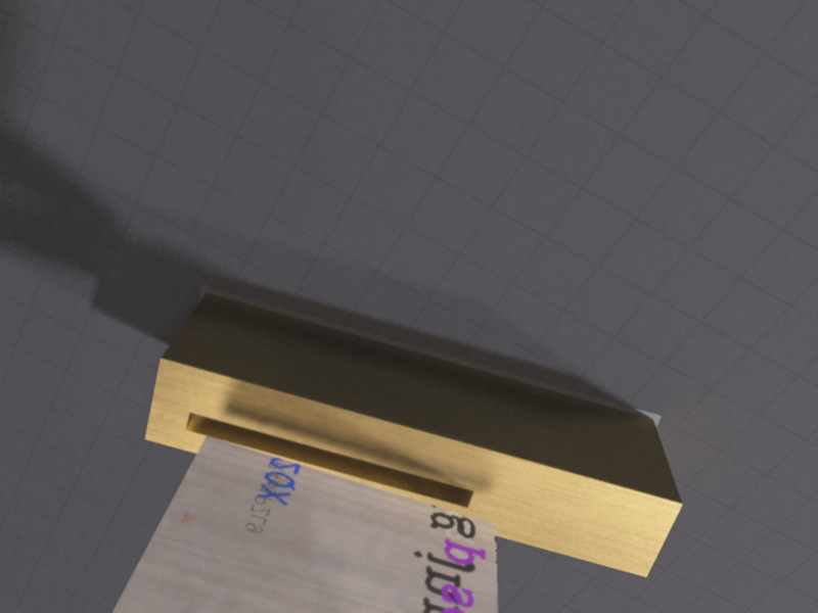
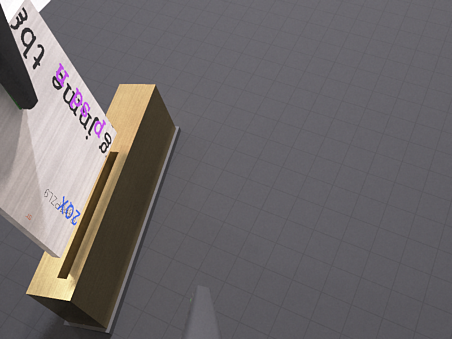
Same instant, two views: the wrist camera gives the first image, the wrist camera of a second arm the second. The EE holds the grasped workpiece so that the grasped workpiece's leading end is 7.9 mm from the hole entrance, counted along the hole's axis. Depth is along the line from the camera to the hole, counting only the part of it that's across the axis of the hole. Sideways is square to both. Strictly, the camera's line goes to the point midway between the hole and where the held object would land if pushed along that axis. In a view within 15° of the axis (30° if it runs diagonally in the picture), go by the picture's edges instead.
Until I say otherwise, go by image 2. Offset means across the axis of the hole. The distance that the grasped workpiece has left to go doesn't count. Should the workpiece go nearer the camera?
Yes
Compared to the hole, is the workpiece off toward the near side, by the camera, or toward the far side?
Toward the far side, 3.3 mm.
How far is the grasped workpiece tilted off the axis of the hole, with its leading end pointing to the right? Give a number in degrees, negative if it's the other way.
1
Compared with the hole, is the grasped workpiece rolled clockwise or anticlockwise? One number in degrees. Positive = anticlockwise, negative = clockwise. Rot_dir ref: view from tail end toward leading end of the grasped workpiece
-2
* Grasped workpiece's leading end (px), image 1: [349, 487]
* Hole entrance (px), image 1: [330, 460]
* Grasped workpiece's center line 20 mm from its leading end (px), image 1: [336, 544]
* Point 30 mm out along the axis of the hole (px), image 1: [308, 545]
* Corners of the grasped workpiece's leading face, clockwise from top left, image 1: [206, 435], [495, 523], [489, 538], [202, 451]
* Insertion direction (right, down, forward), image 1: [0.07, -0.39, 0.92]
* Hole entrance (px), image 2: [90, 210]
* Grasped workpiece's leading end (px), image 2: [87, 190]
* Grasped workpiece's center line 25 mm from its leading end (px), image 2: [59, 158]
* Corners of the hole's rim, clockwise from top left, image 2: [110, 151], [118, 151], [66, 279], [56, 277]
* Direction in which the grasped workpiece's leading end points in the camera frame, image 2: [0.23, 0.56, 0.80]
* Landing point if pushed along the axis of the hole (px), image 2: [94, 199]
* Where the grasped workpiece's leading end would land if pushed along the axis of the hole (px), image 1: [354, 467]
